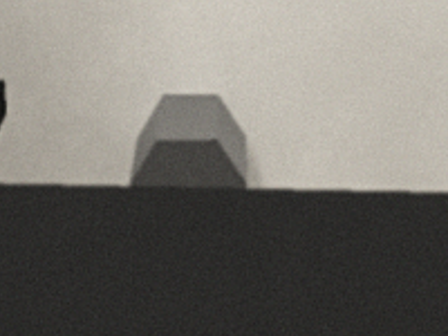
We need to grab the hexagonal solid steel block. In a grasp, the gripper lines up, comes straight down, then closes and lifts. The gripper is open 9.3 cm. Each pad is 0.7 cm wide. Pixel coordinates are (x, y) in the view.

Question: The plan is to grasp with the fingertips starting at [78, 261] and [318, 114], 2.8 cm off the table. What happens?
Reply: It's held firmly, and lifts cleanly.
